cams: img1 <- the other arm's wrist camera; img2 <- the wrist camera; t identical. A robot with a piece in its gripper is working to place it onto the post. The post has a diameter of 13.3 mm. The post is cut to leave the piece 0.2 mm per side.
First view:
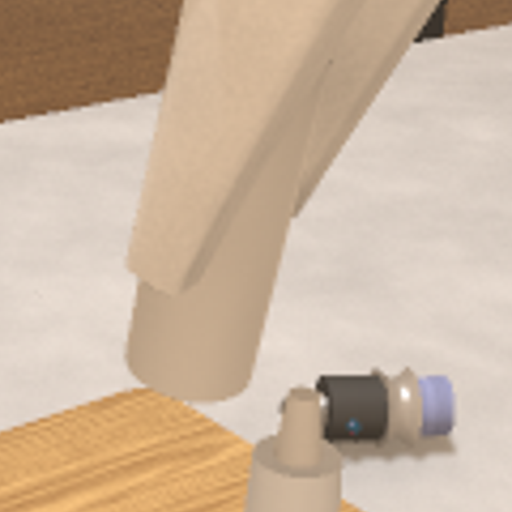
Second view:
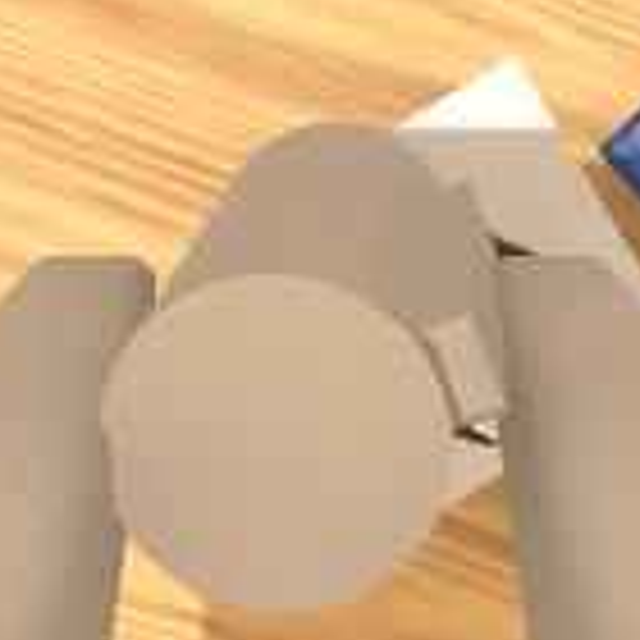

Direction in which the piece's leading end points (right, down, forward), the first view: [-0.11, 0.82, 0.56]
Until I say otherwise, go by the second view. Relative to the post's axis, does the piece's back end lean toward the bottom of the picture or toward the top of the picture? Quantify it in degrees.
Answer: 10 degrees down
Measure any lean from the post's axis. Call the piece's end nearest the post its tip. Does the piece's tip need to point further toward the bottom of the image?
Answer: Yes
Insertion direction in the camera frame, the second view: [0.00, -0.06, 1.00]
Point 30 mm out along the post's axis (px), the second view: [592, 438]
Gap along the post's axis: 7.1 mm
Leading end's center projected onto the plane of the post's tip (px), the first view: [184, 414]
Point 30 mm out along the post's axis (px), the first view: [326, 177]
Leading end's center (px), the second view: [336, 240]
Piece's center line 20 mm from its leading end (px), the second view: [313, 316]
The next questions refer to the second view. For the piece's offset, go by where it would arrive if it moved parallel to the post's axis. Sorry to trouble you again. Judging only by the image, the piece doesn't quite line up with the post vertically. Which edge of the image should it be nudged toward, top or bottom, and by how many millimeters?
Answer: Bottom, 10.1 mm
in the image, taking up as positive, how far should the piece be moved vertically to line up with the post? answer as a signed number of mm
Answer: -10.1 mm
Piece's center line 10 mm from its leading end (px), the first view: [202, 299]
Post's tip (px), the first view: [303, 393]
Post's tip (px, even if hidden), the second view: [533, 379]
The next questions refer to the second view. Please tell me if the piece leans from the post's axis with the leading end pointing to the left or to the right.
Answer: Right
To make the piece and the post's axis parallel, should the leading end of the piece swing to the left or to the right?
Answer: Left
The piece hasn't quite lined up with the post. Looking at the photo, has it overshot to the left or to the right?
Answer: It has overshot to the left.
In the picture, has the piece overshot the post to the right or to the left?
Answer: It has overshot to the left.
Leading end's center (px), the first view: [187, 365]
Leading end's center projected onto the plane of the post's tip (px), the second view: [335, 236]
